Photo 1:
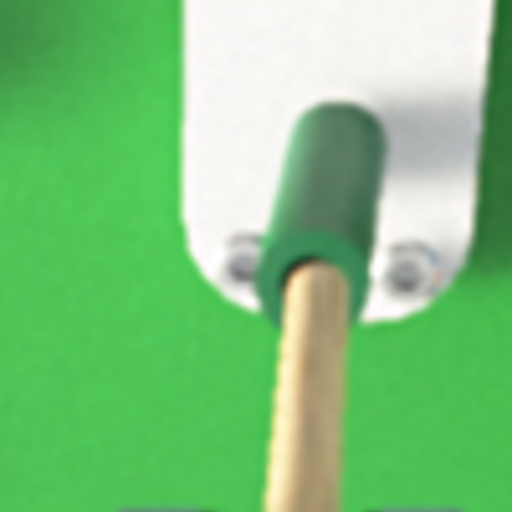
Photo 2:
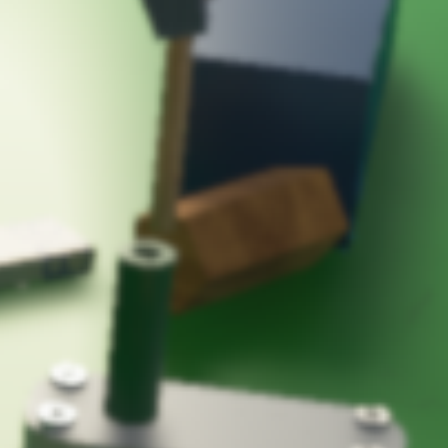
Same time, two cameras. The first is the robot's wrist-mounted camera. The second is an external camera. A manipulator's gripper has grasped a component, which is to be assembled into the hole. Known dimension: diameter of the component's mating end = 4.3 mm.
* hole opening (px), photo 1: [312, 286]
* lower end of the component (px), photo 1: [319, 290]
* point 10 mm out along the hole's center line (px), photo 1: [301, 346]
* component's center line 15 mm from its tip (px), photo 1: [312, 389]
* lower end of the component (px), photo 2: [161, 227]
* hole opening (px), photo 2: [146, 252]
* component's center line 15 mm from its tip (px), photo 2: [170, 138]
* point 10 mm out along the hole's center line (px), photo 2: [152, 192]
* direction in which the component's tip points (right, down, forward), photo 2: [-0.08, 0.92, 0.38]
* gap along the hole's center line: 5 mm
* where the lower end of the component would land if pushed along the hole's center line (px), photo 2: [158, 255]
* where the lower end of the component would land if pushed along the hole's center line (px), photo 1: [324, 262]
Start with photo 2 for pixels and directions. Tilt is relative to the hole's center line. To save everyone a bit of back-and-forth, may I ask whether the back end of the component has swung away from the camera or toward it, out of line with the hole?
Toward
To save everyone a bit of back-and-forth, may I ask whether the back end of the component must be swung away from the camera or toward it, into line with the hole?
Away
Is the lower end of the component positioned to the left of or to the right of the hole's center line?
right
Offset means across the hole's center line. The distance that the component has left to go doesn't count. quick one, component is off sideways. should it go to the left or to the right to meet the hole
to the left
